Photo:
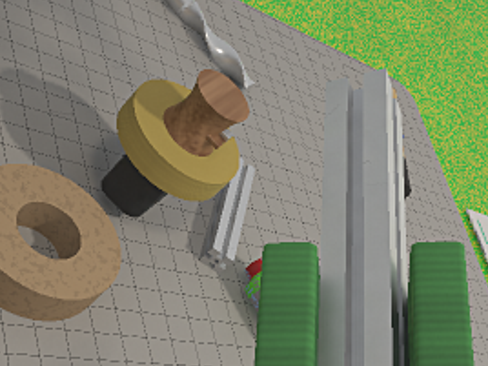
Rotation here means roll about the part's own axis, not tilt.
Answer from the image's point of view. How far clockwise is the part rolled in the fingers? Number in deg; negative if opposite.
-15.9
